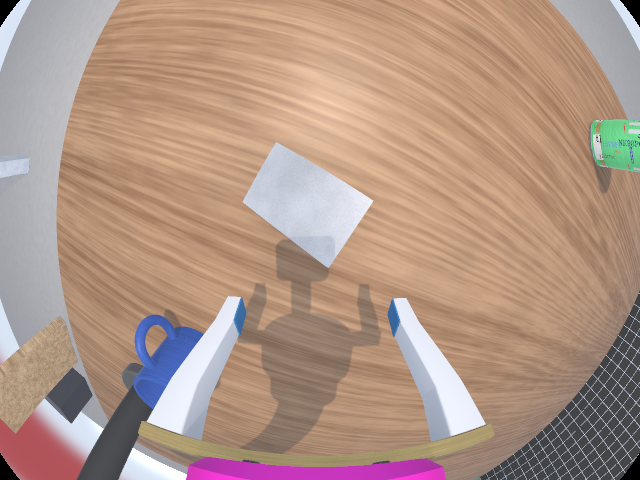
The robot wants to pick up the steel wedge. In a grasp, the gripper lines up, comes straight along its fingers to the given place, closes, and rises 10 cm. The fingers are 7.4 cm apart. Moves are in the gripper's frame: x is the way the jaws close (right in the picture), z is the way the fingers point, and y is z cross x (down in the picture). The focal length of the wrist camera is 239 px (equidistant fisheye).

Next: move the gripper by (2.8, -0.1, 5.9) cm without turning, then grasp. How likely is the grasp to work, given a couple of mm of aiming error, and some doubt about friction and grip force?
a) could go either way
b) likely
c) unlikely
c
